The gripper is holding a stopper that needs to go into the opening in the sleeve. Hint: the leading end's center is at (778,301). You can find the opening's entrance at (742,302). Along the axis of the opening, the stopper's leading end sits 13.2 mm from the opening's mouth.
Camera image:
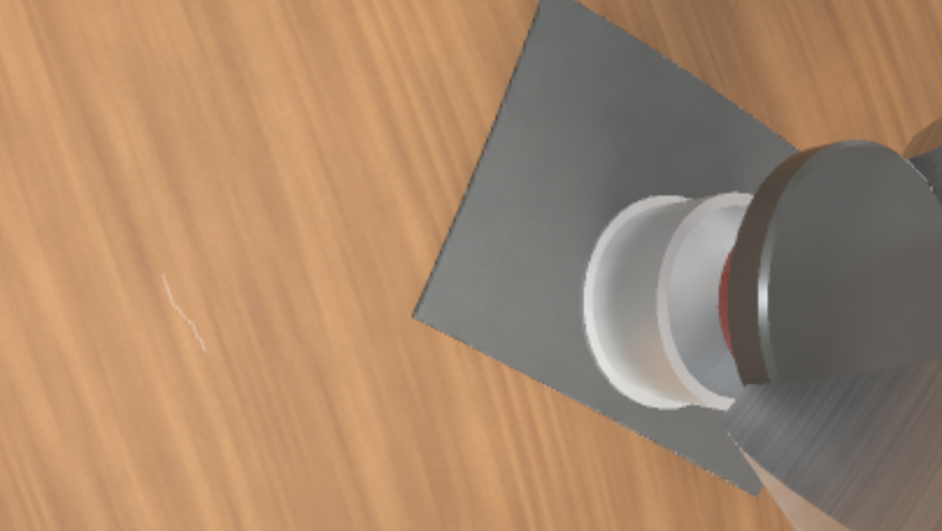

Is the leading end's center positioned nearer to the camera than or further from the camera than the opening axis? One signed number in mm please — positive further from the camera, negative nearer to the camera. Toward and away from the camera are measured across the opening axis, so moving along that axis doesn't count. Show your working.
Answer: Leading end at (778,301), opening at (742,302)
Gap along the axis ≈ 13.2 mm
Pushed straight in, it lands at (733,301)
Its miss has a component of 9.4 px nearer to the camera
Scale that way ≈ 4.12 px/mm
Offset = 9.4 / 4.12 = 2.3 mm
Answer: -2.3
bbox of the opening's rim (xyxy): [667, 205, 809, 398]
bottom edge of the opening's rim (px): (740,398)
